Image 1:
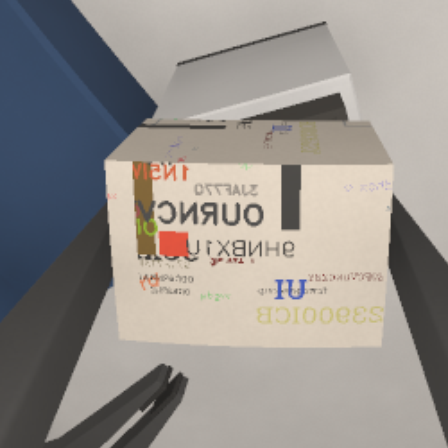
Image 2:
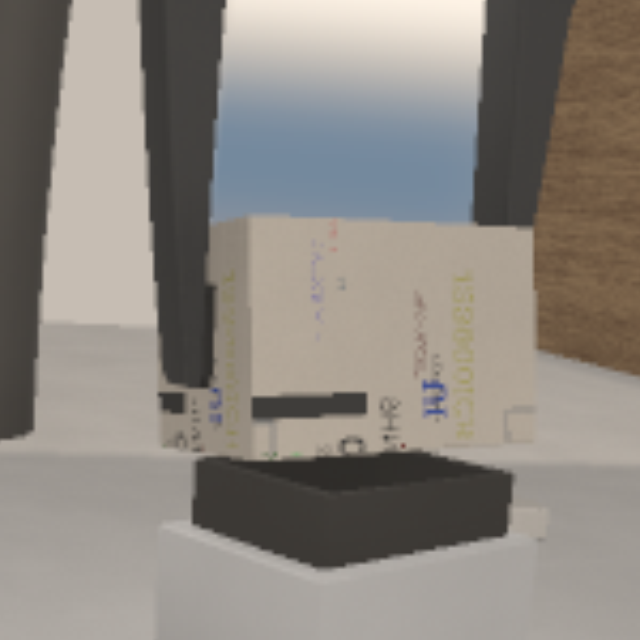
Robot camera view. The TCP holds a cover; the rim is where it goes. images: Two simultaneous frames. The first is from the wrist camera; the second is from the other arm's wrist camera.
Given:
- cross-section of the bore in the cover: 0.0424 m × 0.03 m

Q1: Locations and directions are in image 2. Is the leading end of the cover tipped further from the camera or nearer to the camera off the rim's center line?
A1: nearer

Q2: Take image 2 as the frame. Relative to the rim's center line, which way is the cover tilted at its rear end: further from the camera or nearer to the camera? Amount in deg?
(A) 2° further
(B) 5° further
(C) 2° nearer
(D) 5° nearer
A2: B

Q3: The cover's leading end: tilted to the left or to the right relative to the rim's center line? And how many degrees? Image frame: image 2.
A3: right, 6°

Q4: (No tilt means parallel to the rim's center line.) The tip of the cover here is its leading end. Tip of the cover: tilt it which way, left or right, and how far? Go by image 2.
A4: 6° to the left

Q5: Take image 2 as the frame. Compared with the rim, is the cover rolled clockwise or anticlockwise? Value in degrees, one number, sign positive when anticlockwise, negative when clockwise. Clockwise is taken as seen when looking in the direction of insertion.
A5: -16

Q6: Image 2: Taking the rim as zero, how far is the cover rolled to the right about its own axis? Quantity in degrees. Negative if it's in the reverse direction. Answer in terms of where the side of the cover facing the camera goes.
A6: -16

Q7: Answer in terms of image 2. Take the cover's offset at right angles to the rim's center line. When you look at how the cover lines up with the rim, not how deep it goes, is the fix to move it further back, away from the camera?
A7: Yes

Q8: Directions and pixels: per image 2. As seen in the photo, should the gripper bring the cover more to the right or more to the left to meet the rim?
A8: It should bring it more to the right.

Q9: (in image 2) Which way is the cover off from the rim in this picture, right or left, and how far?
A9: Left, 2 mm

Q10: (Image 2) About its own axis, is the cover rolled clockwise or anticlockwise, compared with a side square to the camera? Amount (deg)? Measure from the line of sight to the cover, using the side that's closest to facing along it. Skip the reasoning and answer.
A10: anticlockwise, 29°

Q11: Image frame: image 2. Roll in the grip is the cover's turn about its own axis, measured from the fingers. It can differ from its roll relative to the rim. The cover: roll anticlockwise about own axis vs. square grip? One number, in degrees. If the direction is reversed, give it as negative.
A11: 0
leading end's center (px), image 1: (257,197)
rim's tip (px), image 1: (269,191)
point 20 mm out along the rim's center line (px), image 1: (271,237)
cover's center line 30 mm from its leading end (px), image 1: (248,256)
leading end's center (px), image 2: (344,444)
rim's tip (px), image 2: (358,466)
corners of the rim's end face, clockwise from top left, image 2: (195,458), (382,441), (514,472), (328,497)
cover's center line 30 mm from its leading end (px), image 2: (341,245)
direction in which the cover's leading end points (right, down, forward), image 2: [0.01, 1.00, 0.06]
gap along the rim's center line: 3 mm
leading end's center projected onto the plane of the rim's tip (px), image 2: (343,466)
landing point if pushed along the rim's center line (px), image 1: (257,190)

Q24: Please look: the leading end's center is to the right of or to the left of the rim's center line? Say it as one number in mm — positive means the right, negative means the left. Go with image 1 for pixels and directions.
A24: -3

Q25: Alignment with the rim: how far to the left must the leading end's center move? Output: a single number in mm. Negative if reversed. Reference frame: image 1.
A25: -3
